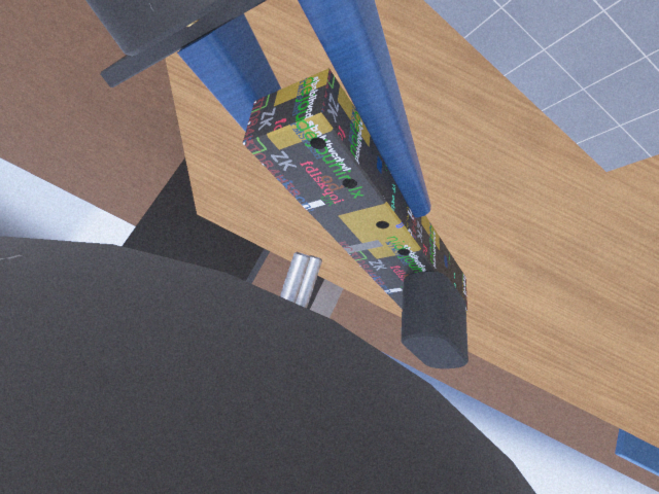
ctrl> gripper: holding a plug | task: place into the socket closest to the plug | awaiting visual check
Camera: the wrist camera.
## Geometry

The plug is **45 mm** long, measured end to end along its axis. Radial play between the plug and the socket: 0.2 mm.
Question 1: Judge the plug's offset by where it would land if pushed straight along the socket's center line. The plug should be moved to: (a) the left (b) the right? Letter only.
b

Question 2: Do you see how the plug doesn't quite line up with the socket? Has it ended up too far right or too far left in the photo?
It's ended up too far left.

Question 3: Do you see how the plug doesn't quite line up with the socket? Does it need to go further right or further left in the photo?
It needs to go further right.

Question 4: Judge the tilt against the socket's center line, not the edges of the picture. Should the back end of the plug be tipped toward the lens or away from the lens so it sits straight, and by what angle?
Toward the lens, 31°

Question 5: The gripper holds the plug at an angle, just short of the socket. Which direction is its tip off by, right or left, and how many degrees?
Right, 10 degrees

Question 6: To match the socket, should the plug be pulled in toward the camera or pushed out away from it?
Pulled in
